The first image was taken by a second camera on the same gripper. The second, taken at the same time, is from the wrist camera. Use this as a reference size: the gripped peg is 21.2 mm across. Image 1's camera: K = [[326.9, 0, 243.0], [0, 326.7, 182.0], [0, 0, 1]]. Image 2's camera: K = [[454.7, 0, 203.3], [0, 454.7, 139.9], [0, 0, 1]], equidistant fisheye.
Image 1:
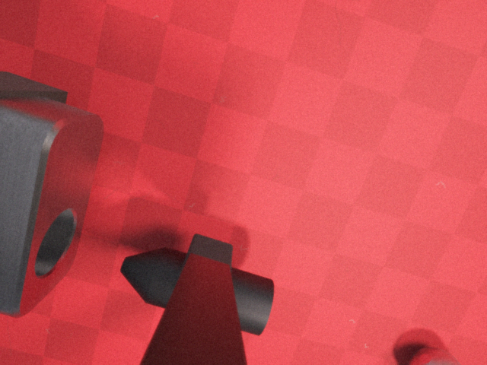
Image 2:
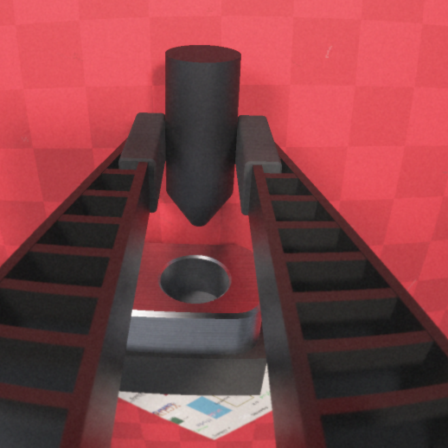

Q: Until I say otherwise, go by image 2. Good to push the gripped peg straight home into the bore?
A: Yes. It's lined up and straight, so slide it straight in.
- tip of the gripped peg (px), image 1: [123, 264]
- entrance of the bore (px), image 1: [57, 242]
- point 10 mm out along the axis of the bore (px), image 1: [84, 250]
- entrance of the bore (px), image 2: [194, 277]
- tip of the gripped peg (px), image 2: [198, 221]
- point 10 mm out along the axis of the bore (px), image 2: [195, 256]
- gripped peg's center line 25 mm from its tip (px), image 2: [200, 153]
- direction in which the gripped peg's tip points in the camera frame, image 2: [-0.03, 0.91, 0.41]
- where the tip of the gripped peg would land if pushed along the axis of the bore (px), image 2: [197, 277]
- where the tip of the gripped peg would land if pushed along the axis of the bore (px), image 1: [57, 244]
